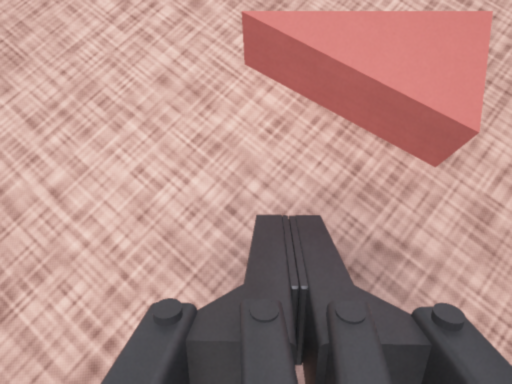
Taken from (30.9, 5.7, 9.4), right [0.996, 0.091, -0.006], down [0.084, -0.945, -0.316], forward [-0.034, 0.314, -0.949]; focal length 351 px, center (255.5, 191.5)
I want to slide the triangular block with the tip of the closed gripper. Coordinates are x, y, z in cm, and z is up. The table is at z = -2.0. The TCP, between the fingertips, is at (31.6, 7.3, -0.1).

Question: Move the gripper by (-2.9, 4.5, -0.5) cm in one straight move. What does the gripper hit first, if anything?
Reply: Nothing

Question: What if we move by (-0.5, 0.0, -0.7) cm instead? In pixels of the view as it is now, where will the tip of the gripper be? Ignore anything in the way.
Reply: (268, 250)

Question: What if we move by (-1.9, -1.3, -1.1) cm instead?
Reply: (216, 292)
